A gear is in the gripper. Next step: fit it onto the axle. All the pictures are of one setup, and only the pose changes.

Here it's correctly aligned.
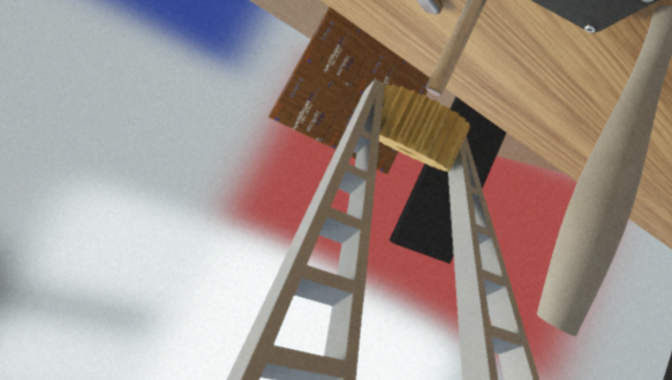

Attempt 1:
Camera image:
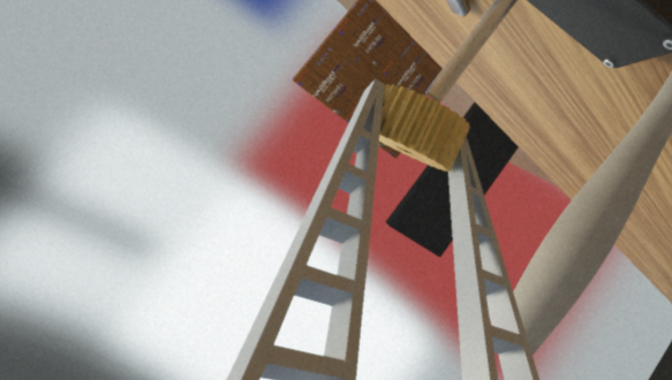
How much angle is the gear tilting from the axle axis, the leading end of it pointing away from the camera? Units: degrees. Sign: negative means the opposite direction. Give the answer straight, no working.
3
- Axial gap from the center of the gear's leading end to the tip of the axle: 4.2 mm

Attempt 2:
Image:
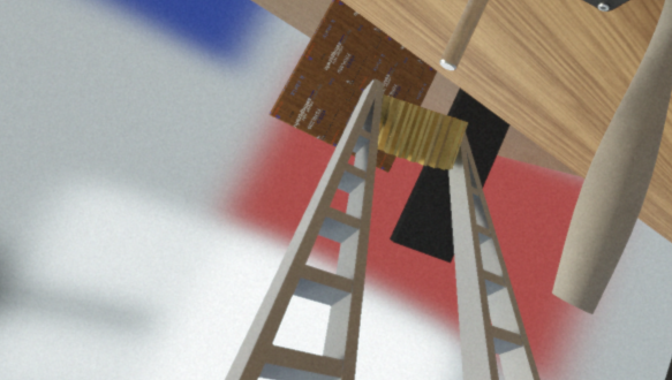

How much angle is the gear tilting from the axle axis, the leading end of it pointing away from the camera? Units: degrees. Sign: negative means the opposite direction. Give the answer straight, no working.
-12

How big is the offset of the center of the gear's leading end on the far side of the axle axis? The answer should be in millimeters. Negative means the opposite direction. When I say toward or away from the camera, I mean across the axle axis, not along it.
3.5
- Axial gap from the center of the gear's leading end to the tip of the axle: 17.8 mm

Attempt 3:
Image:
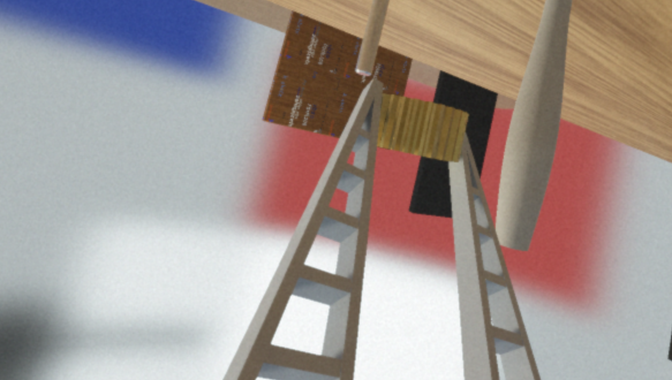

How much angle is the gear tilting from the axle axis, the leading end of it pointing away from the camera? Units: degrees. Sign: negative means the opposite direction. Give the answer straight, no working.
-2
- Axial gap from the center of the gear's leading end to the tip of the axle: 10.3 mm

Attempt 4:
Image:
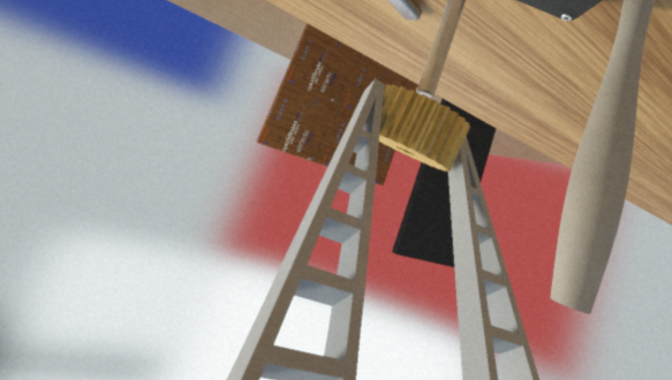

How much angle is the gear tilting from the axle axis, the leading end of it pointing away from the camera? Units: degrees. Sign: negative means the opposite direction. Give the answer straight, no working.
-2

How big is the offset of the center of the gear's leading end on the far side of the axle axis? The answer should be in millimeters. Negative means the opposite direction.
-4.0
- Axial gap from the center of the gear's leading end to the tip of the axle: 5.9 mm

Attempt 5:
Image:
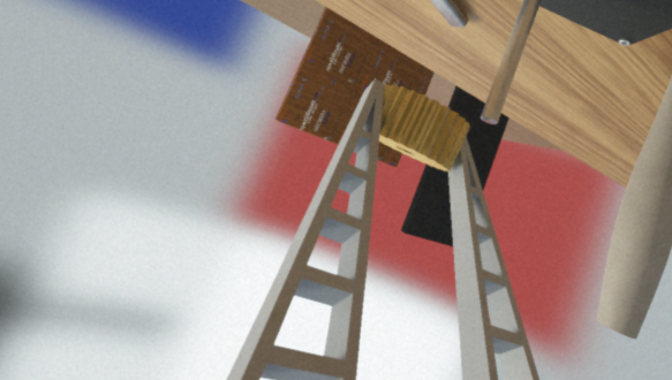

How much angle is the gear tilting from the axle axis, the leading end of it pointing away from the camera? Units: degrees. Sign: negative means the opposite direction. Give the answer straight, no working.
2
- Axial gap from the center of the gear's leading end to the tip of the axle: 5.6 mm

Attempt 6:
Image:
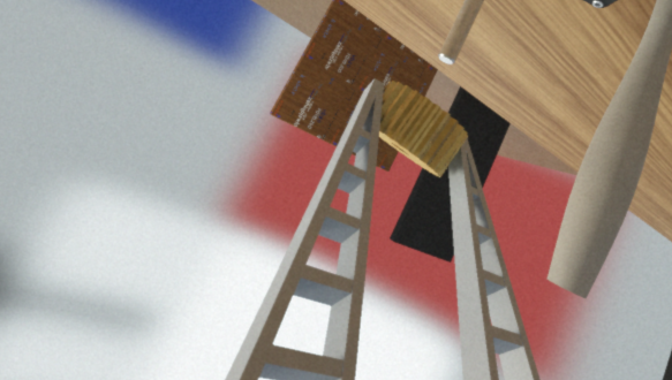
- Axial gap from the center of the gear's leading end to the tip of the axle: 21.3 mm

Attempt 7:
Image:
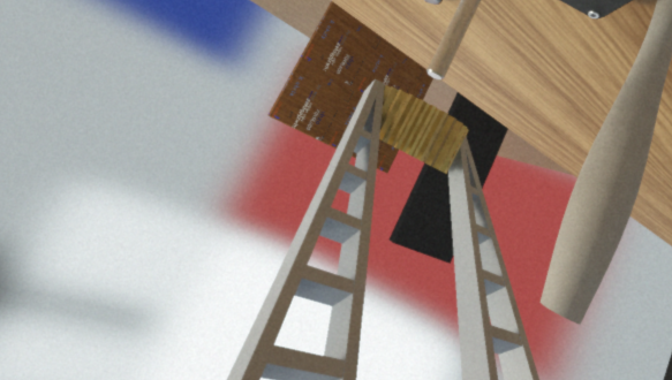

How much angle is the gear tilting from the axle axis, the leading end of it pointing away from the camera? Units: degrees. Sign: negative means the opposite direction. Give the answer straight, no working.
-5

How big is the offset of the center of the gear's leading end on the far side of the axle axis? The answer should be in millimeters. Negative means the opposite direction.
3.5
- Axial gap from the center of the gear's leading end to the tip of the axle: 12.3 mm
